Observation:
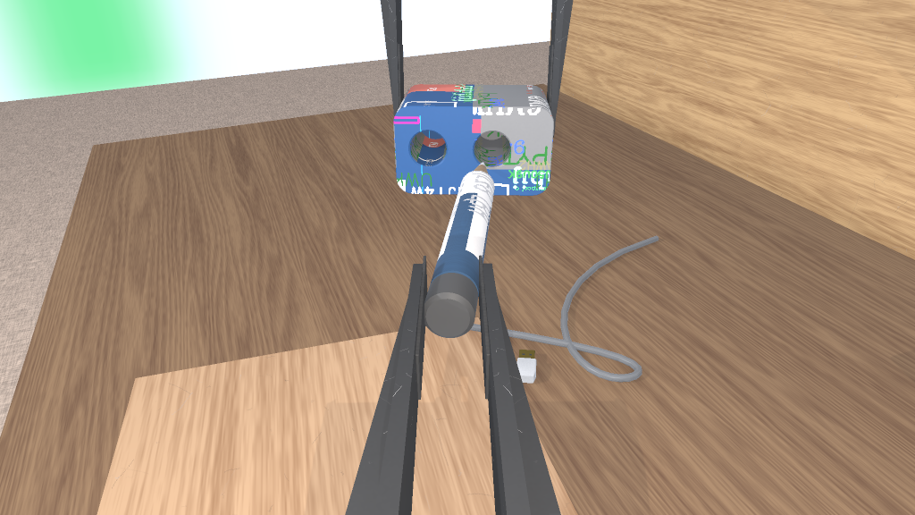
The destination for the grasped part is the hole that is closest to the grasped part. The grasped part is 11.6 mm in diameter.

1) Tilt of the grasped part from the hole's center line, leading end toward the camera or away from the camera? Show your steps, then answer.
If it were straight, the grasped part would be seen about 20° from end-on
It's seen about 18° from end-on
Its tail end leans 20 - 18 = 2° toward the camera, so its leading end points away from the camera
So: away
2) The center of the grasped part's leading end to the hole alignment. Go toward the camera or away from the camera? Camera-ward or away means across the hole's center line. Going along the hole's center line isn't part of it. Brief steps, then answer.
Leading end at (482, 163), hole at (492, 150)
Gap along the axis ≈ 0.2 mm
Pushed straight in, it lands at (482, 163)
Its miss has a component of 13.5 px away from the camera
Scale that way ≈ 2.55 px/mm
Offset = 13.5 / 2.55 = 5.3 mm
So: toward
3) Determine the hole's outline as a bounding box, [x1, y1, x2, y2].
[474, 132, 510, 167]
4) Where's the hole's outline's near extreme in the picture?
(492, 131)
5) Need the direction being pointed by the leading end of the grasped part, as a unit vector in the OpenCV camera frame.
[0.11, -0.44, 0.89]
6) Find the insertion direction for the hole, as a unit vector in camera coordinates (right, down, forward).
[0.04, -0.48, 0.88]
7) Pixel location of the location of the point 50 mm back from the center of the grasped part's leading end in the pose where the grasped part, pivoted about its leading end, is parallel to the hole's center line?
(481, 219)
